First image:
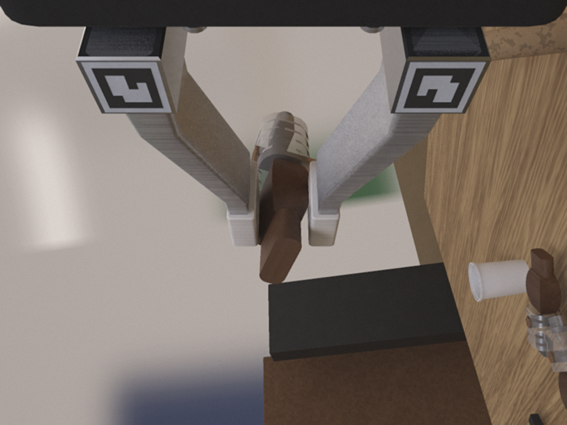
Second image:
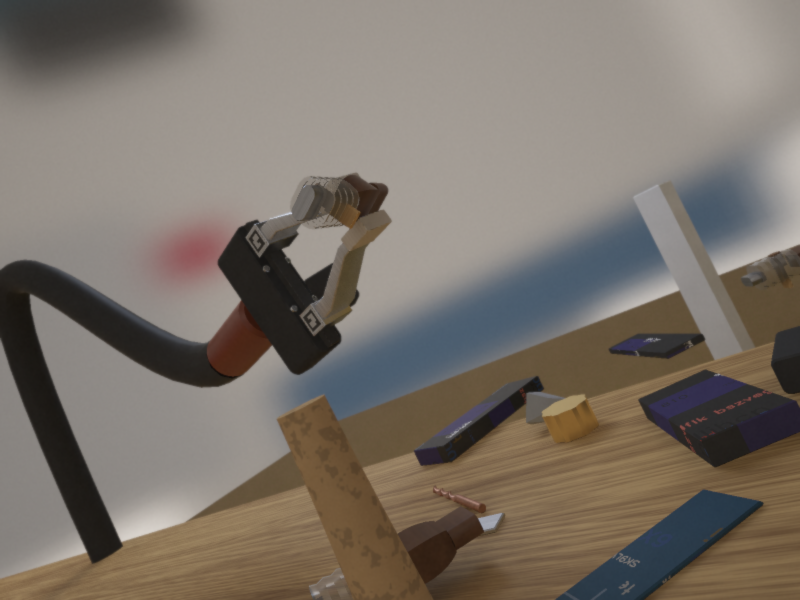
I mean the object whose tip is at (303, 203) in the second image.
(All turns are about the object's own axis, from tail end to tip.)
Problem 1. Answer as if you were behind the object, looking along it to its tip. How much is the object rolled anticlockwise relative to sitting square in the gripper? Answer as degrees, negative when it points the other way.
-19
